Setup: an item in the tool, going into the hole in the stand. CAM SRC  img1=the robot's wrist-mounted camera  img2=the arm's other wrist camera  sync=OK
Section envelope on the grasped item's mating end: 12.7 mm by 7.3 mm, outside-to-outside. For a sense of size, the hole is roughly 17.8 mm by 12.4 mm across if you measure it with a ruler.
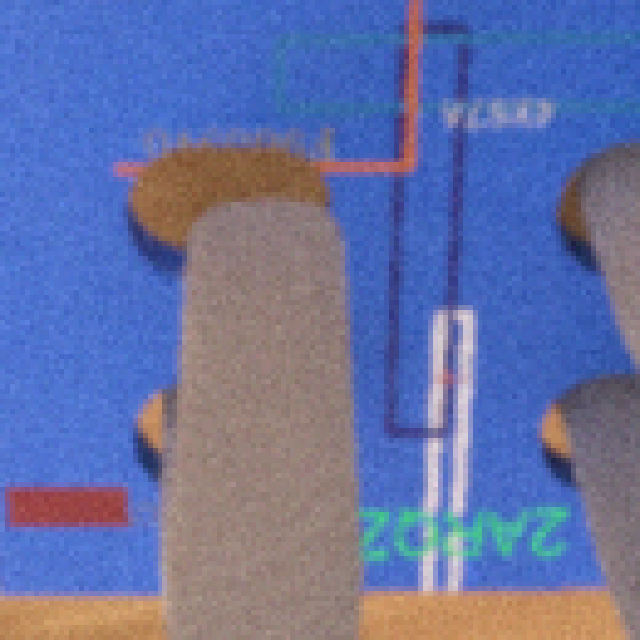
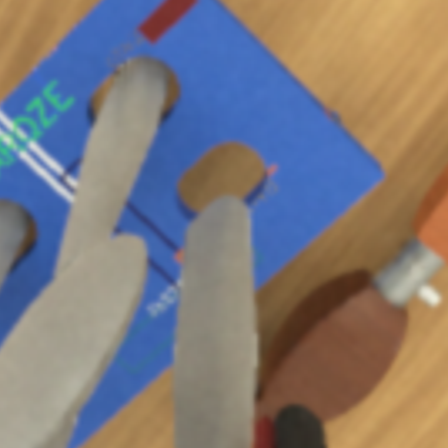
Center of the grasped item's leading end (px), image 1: (265, 225)
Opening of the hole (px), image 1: (230, 215)
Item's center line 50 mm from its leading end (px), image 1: (265, 530)
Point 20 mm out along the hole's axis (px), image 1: (233, 316)
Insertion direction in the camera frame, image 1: [-0.02, -0.60, 0.80]
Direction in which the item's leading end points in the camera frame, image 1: [0.00, -0.60, 0.80]
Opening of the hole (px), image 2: (220, 185)
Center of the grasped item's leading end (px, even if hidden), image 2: (217, 219)
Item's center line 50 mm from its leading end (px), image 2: (214, 345)
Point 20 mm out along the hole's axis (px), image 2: (218, 225)
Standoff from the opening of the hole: 7.5 mm
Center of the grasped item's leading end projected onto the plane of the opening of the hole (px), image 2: (217, 204)
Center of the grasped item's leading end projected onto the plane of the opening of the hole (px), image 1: (263, 190)
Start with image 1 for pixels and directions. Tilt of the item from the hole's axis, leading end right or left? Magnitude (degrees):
Right, 1°
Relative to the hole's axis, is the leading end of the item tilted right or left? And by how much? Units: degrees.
Right, 1°
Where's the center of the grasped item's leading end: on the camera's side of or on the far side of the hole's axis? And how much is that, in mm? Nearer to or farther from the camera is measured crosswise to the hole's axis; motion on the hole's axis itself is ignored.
Camera's side, 2.1 mm
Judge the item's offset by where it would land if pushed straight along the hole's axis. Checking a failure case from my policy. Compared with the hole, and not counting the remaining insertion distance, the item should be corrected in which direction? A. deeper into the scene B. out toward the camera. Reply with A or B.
A
